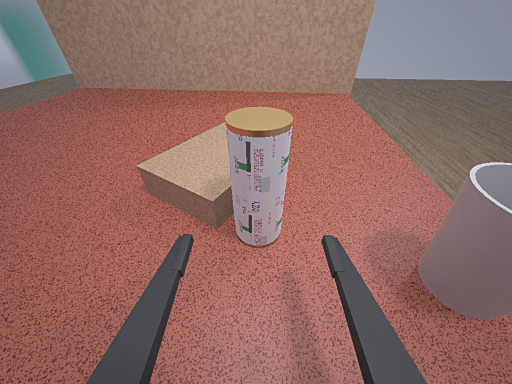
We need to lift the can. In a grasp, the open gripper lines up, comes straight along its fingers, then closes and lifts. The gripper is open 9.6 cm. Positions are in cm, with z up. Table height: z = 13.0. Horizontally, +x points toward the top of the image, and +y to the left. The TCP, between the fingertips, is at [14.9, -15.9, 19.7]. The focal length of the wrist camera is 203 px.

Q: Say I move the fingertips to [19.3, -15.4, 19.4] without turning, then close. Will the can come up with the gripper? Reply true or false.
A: false

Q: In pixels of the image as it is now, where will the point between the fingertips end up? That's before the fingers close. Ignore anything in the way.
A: [252, 201]

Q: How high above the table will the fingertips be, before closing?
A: 6.4 cm
